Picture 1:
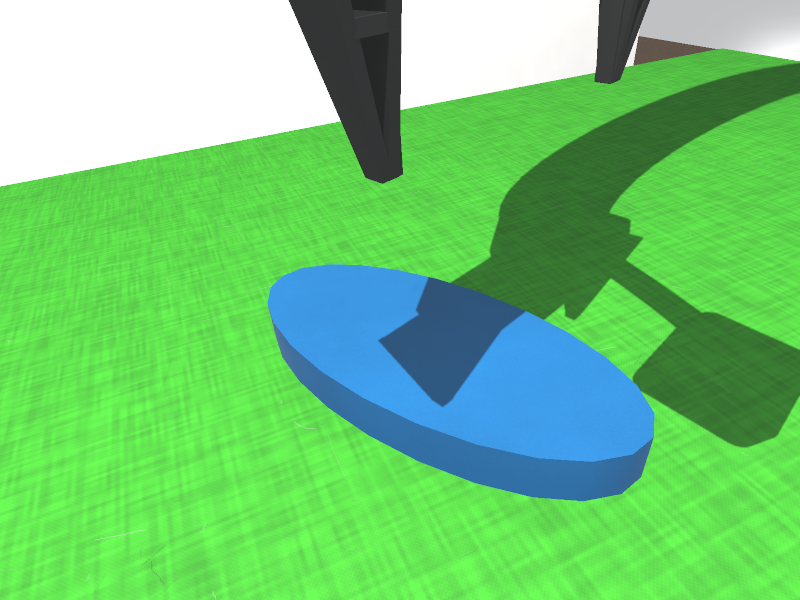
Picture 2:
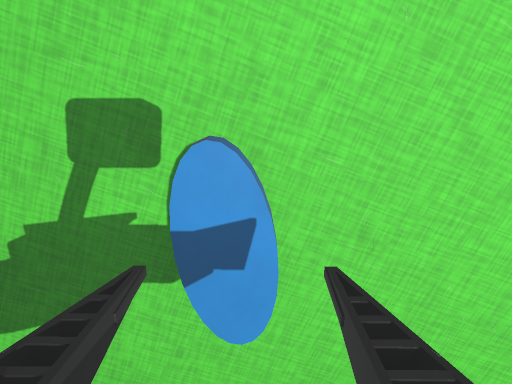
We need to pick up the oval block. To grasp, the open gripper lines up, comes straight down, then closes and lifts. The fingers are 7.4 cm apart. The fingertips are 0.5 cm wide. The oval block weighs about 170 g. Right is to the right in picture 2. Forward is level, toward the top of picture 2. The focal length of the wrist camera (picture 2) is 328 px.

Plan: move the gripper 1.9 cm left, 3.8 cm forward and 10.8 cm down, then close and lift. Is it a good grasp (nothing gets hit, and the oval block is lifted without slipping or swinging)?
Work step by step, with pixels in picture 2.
Open fingertips: (163, 138) and (270, 138)
Their height above the table: 0.7 cm
Way in: clear.
The fingers overlap it by 1.3 cm from their tips.
They only catch its edge, so the first finger pushes it aside.
Answer: No

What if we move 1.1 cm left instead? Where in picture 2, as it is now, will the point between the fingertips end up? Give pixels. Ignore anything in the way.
(208, 270)

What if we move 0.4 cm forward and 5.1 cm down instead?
(241, 215)

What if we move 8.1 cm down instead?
(243, 203)

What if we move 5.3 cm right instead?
(363, 271)

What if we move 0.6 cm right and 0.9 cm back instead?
(249, 288)

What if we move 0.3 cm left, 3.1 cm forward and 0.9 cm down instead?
(228, 193)

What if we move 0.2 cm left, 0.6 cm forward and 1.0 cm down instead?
(230, 246)

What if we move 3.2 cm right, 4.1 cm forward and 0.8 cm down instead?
(313, 170)
